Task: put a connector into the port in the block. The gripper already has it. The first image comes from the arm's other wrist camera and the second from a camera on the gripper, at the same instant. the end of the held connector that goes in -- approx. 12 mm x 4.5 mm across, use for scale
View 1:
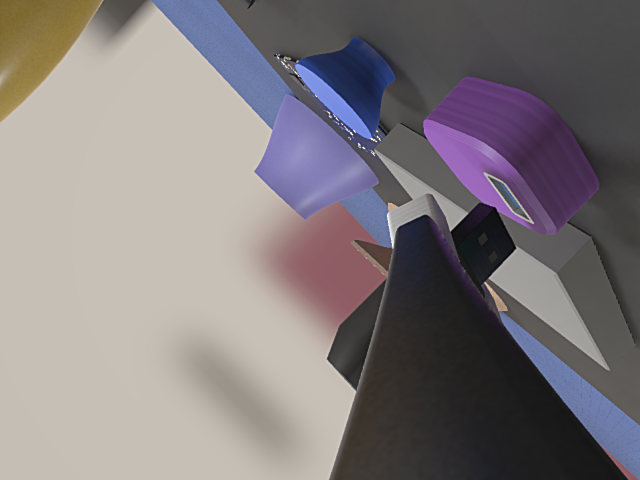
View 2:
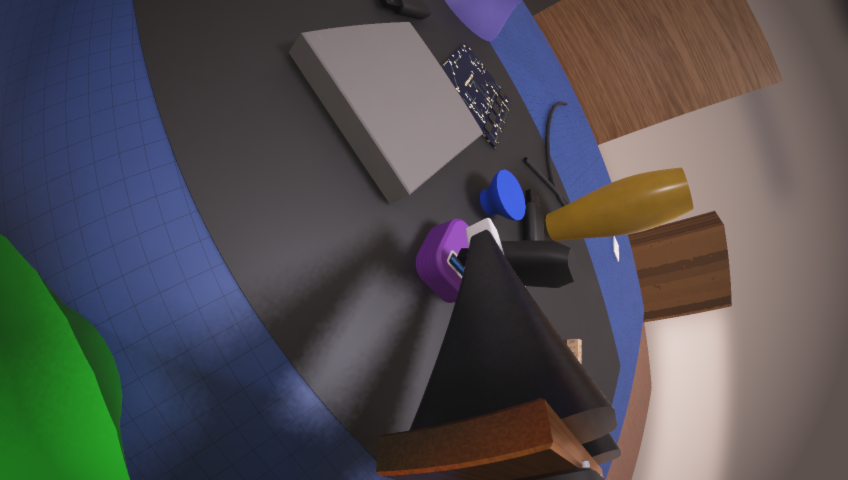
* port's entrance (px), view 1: [509, 198]
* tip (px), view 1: [498, 225]
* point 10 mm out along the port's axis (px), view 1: [473, 235]
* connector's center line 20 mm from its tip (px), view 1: [430, 295]
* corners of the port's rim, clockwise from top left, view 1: [487, 175], [503, 183], [530, 220], [514, 212]
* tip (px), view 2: [465, 262]
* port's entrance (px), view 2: [459, 266]
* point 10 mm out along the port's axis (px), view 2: [479, 262]
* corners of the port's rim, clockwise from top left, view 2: [452, 252], [469, 271], [466, 281], [448, 261]
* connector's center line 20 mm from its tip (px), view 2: [511, 263]
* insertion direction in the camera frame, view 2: [-0.68, 0.22, 0.70]
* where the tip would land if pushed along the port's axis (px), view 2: [455, 264]
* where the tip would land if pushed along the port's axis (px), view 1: [516, 206]
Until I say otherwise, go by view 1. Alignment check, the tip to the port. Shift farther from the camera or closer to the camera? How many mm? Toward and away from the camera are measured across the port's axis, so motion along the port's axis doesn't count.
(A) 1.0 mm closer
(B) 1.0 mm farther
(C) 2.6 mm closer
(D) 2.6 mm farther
A
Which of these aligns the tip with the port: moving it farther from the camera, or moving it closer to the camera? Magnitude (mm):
1.0 mm closer
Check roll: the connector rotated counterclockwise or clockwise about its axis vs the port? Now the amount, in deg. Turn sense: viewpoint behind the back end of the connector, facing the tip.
1° counterclockwise
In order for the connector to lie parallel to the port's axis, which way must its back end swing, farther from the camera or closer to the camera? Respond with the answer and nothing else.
farther
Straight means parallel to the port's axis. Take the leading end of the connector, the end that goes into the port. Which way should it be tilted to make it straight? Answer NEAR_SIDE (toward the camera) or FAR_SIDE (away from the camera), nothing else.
NEAR_SIDE
